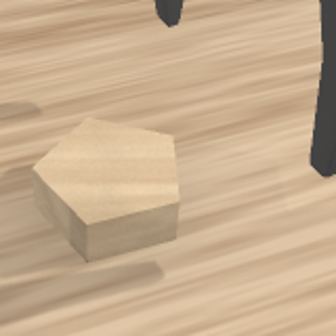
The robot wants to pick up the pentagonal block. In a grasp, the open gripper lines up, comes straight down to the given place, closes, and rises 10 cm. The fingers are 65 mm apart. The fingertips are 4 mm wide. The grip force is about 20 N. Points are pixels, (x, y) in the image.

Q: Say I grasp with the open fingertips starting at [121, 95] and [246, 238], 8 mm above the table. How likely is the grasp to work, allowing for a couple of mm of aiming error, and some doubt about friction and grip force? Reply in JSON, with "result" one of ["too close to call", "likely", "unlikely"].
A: {"result": "unlikely"}
